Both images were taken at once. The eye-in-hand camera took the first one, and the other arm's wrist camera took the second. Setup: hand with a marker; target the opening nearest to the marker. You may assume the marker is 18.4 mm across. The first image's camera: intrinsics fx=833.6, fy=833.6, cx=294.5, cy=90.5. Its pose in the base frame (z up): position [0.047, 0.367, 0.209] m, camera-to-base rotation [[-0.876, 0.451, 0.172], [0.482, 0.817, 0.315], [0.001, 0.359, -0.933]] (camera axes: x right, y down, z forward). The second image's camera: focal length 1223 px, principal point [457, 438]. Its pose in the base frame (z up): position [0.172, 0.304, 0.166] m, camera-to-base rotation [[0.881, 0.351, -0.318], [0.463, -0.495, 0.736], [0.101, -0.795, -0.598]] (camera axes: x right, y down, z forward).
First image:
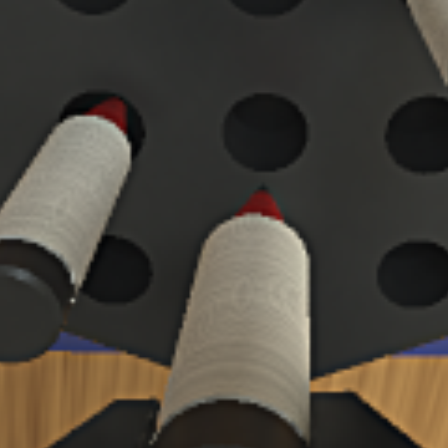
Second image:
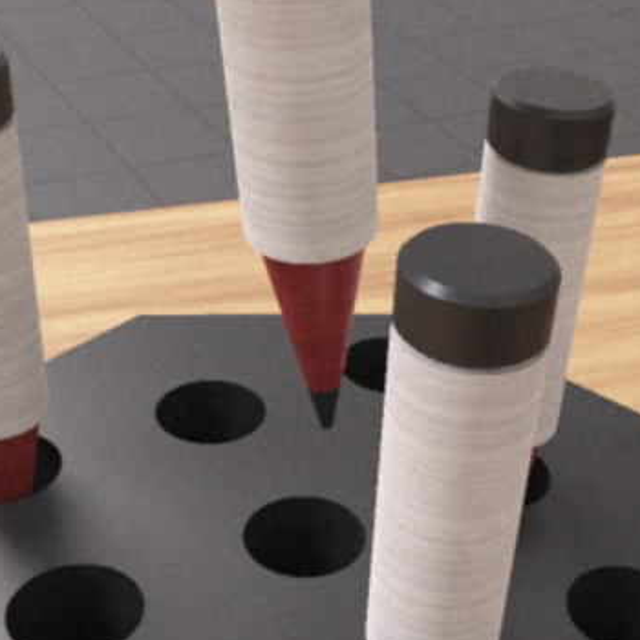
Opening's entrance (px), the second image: [304, 535]
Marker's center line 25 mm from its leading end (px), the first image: [257, 238]
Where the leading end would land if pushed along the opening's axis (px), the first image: [266, 146]
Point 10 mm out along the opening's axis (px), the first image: [263, 151]
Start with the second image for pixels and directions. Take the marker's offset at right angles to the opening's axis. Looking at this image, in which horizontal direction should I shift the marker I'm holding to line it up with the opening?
To the left.
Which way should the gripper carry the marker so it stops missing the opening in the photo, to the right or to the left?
It should carry it to the left.
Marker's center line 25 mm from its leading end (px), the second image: [316, 291]
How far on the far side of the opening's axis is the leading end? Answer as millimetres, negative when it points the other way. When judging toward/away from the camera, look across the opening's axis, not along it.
+2
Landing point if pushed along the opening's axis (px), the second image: [322, 528]
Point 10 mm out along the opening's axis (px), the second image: [306, 488]
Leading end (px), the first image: [263, 188]
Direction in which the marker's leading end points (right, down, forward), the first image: [0.01, -0.25, 0.97]
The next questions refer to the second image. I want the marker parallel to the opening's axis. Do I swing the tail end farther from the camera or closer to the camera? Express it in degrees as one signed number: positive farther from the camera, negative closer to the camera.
+3.6
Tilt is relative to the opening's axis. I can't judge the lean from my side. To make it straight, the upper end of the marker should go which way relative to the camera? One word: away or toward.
away
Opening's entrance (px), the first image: [265, 133]
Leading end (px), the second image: [326, 425]
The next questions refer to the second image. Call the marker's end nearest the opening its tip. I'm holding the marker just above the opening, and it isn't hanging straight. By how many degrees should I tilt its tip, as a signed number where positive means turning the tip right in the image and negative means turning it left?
-5.5°
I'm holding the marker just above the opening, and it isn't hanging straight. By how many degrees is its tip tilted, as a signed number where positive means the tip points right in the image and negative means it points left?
5.5°
